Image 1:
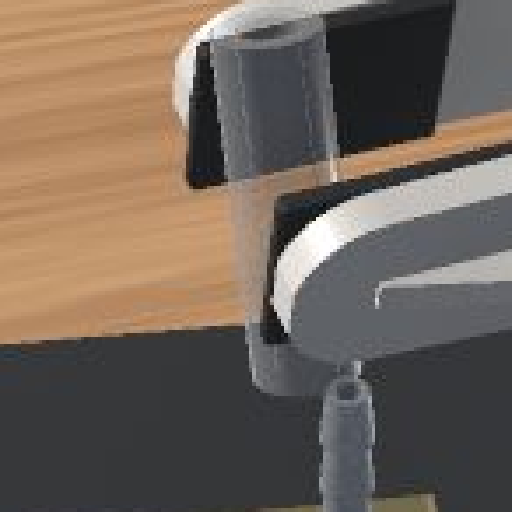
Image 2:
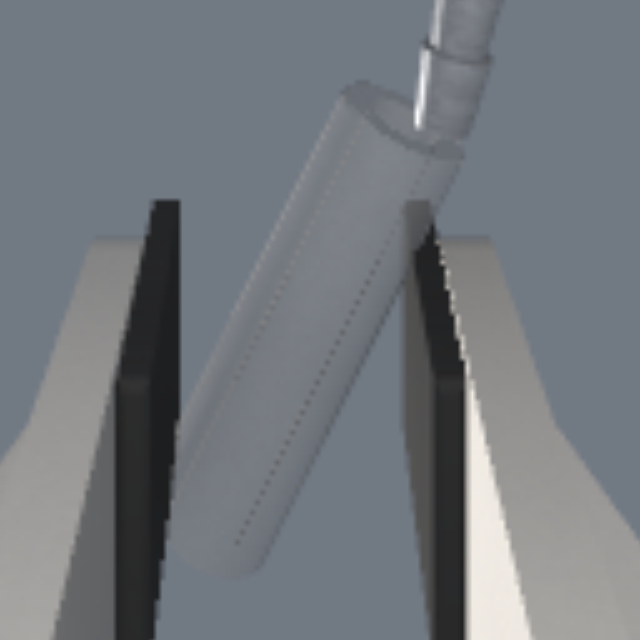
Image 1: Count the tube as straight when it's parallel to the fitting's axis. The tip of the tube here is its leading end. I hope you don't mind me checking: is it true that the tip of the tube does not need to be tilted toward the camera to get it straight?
Yes
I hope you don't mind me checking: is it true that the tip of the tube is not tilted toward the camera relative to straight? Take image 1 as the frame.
No
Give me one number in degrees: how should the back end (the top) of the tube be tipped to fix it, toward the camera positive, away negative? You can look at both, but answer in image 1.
+13°
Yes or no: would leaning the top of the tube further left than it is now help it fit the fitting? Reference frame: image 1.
no
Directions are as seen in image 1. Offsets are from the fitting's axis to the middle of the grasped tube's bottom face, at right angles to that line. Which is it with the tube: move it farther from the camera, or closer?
Move it closer to the camera, 1 mm.
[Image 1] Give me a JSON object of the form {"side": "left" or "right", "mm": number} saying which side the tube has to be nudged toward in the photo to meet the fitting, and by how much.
{"side": "right", "mm": 4}
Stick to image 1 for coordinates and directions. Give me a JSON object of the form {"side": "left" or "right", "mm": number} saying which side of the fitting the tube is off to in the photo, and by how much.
{"side": "left", "mm": 4}
